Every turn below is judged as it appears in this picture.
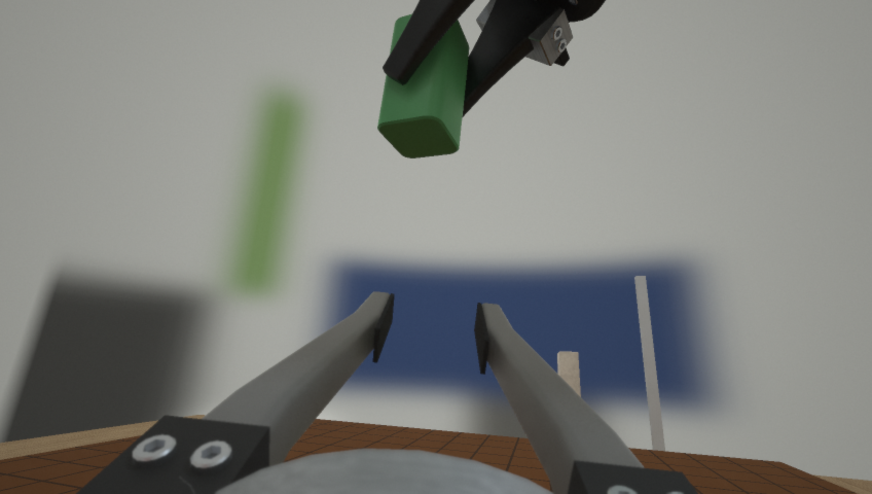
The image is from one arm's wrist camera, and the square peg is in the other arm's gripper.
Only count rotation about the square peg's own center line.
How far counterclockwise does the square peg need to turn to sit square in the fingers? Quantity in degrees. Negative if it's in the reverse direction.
+9
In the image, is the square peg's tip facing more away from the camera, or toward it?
toward
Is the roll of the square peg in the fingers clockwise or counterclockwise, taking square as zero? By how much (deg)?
clockwise, 9 deg
